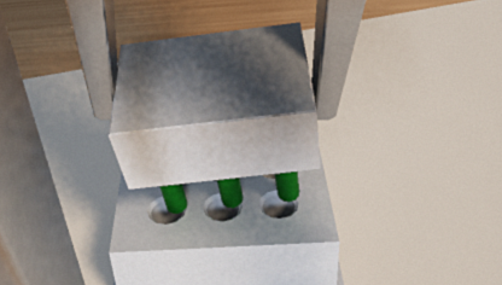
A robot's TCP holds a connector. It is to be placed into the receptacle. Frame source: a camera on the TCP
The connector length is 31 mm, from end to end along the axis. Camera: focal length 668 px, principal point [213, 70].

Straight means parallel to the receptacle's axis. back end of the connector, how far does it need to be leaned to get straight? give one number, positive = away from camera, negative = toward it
+8°

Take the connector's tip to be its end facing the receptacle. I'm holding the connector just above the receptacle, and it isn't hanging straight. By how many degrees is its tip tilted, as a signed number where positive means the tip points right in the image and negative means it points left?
5°

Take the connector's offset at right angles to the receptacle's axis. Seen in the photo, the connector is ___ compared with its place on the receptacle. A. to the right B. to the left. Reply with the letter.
A

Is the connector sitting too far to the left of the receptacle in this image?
No
